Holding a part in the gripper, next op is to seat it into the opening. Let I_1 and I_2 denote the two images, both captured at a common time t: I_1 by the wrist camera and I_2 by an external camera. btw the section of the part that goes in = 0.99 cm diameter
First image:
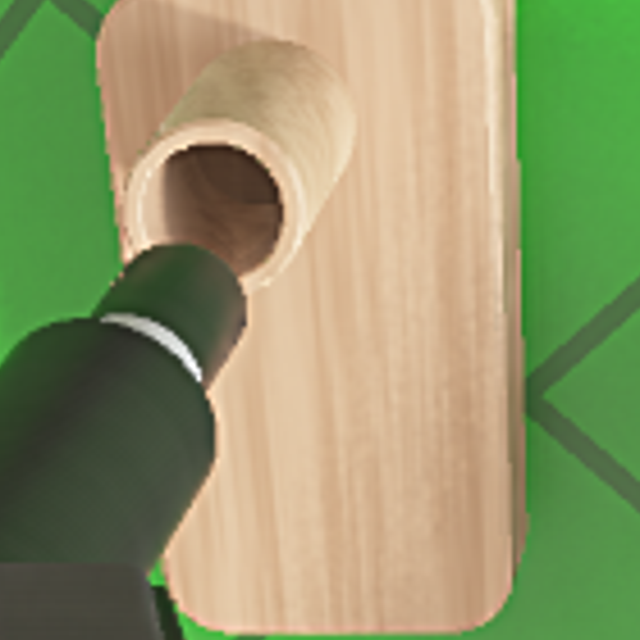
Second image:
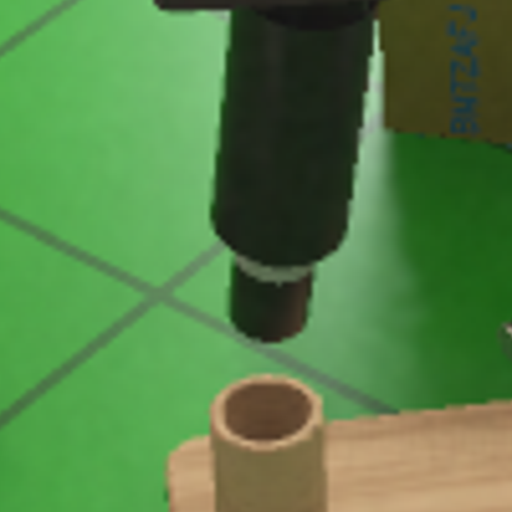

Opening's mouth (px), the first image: (210, 214)
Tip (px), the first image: (183, 301)
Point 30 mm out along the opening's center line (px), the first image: (97, 384)
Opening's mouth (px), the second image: (265, 410)
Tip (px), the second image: (267, 314)
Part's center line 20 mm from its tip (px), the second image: (282, 192)
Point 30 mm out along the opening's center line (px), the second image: (253, 218)
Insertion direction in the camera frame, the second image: [0.01, 0.67, 0.75]
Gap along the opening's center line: 14.0 mm
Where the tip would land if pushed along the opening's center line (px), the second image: (272, 402)
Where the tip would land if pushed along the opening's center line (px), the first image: (231, 226)
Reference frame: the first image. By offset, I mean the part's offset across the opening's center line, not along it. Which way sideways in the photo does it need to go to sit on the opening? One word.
left
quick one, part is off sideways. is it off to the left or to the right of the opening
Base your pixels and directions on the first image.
to the right
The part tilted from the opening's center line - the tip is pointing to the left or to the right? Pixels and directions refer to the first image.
Right
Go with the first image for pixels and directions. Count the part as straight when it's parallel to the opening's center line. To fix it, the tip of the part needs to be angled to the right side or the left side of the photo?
It needs to be angled to the left side.
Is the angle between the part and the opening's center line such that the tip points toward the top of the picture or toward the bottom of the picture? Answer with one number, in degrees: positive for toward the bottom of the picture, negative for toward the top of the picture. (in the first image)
-8
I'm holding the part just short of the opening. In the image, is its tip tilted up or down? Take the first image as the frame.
Up
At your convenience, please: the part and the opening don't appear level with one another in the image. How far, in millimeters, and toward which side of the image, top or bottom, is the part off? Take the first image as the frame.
Toward the bottom, 0.6 mm
